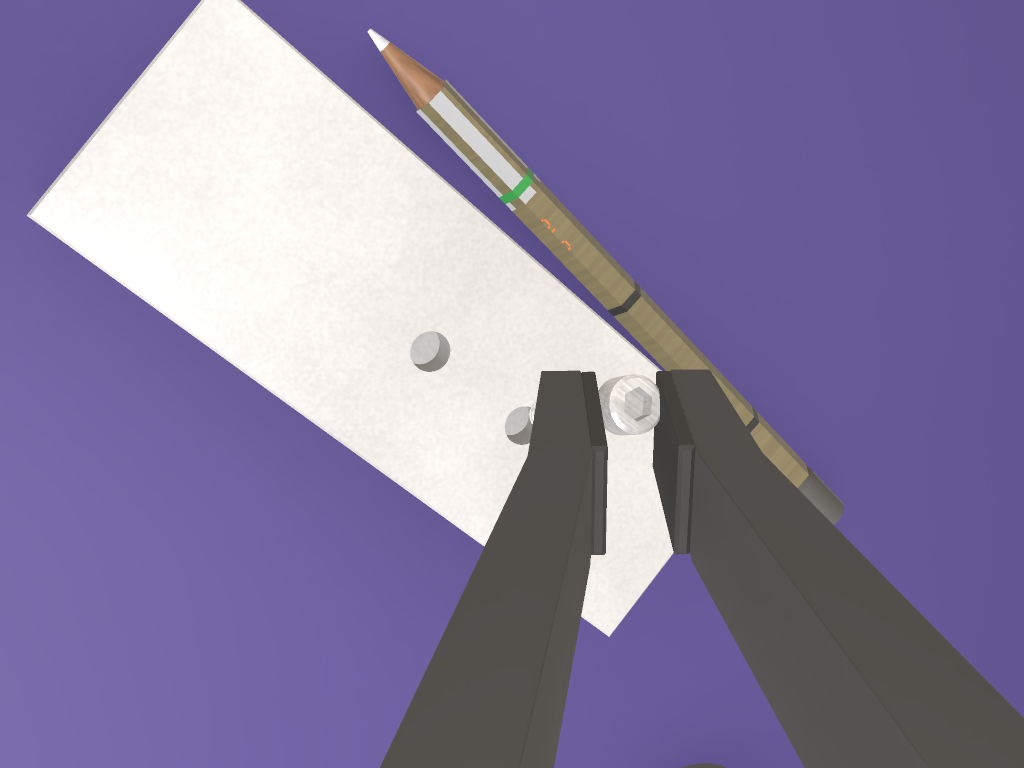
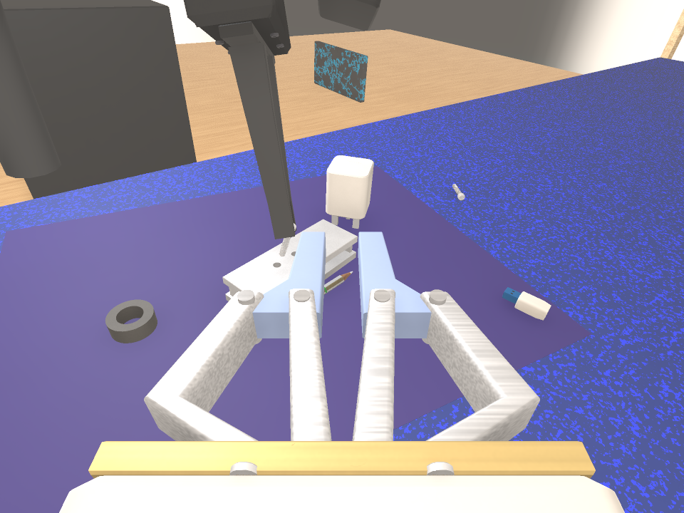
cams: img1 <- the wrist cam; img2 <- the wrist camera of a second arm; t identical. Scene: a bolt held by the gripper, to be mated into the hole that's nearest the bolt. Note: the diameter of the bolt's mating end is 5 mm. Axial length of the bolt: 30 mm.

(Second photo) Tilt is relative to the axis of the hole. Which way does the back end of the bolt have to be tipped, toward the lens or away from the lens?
Away from the lens

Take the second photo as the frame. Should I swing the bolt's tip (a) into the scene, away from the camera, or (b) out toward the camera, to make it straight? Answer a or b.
b

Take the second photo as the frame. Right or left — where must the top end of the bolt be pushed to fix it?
It must be pushed to the left.

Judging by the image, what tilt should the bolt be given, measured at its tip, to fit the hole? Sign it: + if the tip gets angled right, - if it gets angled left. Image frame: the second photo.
15.0°
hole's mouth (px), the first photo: [523, 425]
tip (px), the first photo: [543, 414]
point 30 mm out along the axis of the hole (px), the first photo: [597, 478]
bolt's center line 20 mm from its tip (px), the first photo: [602, 408]
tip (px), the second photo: [282, 254]
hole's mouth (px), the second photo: [277, 264]
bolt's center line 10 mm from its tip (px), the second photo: [284, 245]
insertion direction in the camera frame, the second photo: [-0.05, 0.79, 0.61]
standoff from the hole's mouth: 10.2 mm
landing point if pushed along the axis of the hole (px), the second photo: [282, 264]
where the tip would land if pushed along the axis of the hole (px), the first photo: [521, 400]

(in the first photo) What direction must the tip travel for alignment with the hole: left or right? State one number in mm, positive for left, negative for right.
-0.4
